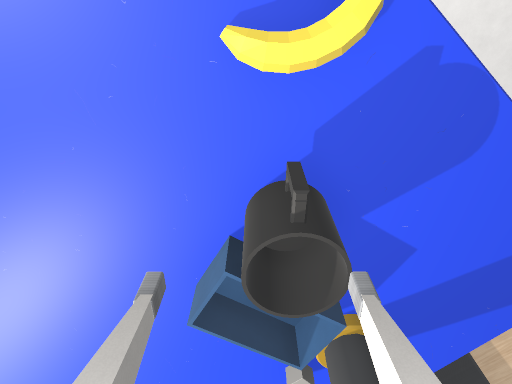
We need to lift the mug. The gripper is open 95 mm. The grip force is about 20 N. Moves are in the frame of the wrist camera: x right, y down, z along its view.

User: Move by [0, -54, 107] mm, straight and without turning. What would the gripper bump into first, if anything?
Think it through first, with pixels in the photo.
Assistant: Path of the gripper's tip: [256, 280] to [256, 181]
Height above the table: 158 mm to 39 mm
Nothing is in the way.
Answer: Nothing
